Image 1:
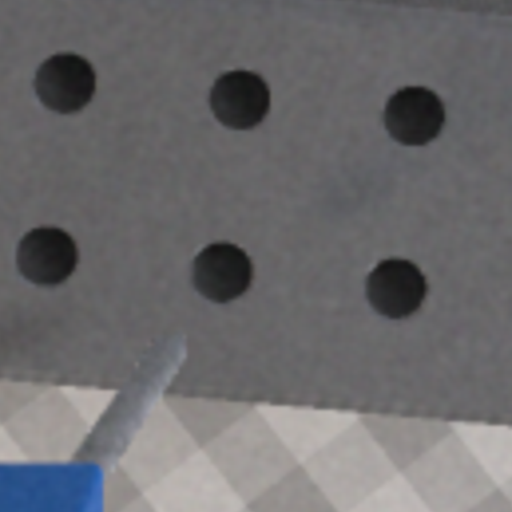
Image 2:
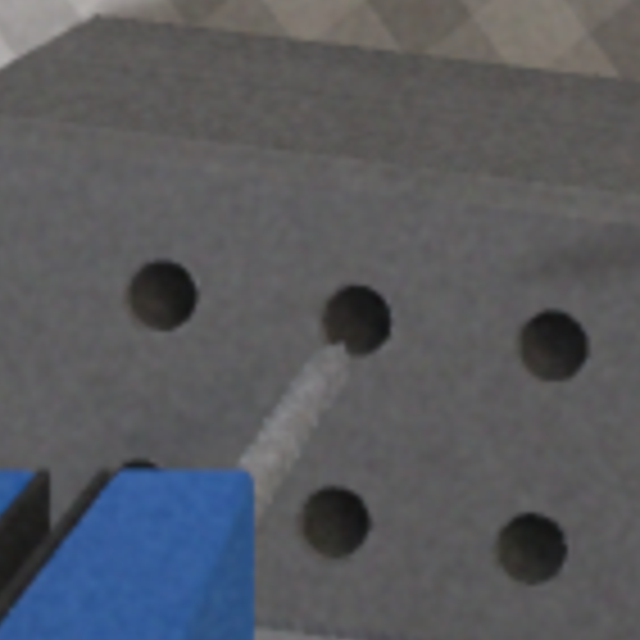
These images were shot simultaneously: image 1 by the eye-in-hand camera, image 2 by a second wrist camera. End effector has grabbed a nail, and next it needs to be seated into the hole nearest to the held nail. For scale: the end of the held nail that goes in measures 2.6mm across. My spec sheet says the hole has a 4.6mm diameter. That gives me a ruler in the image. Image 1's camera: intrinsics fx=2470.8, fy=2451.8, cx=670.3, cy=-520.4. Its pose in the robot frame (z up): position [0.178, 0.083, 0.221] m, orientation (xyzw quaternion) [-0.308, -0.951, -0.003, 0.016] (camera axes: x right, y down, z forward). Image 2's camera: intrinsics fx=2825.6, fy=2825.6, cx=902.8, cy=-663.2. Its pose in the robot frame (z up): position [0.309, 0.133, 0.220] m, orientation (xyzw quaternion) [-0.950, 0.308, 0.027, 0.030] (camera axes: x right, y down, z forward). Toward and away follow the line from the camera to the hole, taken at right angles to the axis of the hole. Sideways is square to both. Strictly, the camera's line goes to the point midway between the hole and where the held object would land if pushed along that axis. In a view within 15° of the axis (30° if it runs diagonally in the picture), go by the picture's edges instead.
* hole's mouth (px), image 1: (220,273)
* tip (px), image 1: (179,333)
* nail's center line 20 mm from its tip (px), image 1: (111,434)
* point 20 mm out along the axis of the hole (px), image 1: (176,367)
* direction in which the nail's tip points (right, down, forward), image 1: [0.02, 0.02, 1.00]
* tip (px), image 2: (342,346)
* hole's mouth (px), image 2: (356,322)
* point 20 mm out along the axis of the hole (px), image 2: (267,426)
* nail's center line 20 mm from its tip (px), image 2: (264,466)
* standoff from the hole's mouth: 9.3 mm
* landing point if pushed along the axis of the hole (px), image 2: (379,302)
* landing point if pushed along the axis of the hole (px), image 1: (200,291)

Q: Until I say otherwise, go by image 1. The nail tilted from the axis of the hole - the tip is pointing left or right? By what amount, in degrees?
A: right, 3 degrees

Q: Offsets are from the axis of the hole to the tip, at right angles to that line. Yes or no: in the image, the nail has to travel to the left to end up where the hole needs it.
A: No

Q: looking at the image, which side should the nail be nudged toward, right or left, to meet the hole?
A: right

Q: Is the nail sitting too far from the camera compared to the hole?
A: Yes
